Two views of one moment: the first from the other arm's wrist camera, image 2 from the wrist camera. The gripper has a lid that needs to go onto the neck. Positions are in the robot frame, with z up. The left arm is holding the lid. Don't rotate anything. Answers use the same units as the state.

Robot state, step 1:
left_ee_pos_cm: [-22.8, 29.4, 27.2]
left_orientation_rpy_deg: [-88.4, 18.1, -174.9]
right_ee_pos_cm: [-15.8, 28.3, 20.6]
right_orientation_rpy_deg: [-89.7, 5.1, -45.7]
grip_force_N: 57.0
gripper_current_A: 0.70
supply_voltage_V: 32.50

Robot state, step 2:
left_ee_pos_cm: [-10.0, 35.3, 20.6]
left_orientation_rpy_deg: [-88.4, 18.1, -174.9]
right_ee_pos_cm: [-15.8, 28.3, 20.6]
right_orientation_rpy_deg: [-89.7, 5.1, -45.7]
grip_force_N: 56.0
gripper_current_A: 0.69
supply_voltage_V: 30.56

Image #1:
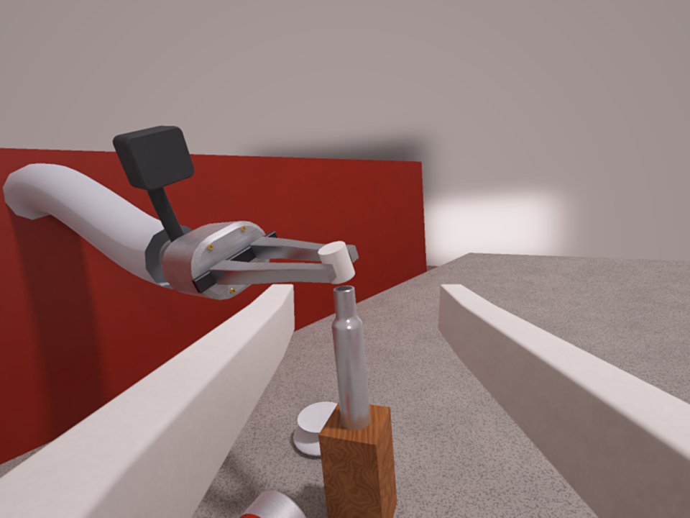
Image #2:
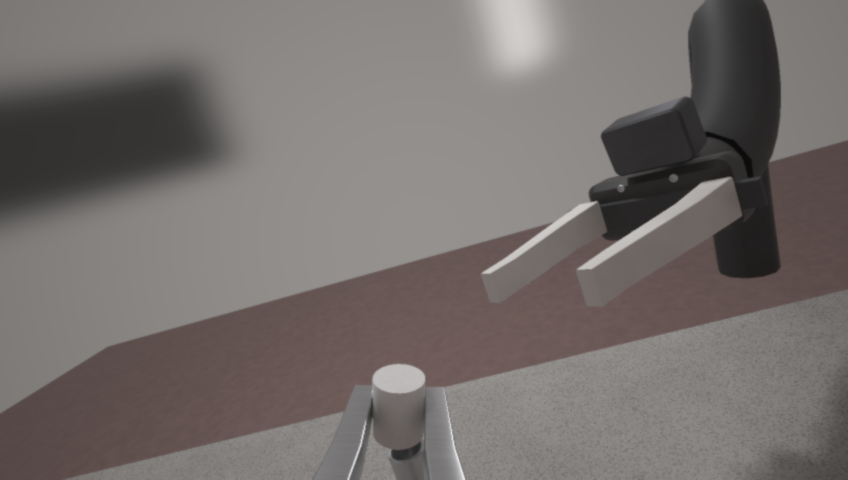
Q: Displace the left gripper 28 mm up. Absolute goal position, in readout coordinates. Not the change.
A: [-10.0, 35.3, 23.4]
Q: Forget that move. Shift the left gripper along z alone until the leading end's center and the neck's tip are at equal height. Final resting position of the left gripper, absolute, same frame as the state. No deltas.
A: [-10.0, 35.3, 19.8]
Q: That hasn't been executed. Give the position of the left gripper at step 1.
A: [-22.8, 29.4, 27.2]
